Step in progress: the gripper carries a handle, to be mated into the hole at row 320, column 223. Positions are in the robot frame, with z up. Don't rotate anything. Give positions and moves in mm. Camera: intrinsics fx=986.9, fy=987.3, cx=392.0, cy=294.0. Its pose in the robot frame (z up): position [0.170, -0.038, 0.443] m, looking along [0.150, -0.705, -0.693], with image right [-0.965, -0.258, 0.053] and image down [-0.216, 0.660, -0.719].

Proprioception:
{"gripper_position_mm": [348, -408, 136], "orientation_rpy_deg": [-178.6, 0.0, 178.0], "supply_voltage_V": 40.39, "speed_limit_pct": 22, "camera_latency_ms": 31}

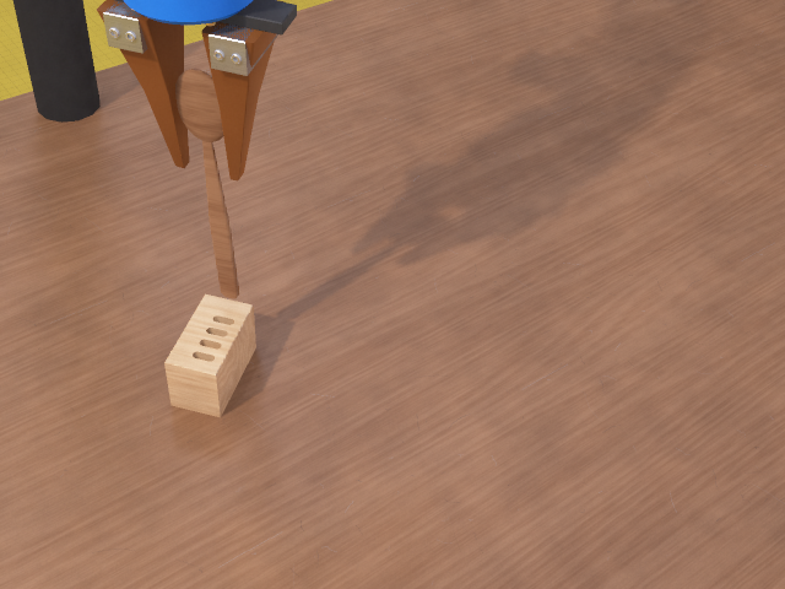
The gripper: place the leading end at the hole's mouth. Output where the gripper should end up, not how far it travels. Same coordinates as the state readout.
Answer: [348, -395, 129]
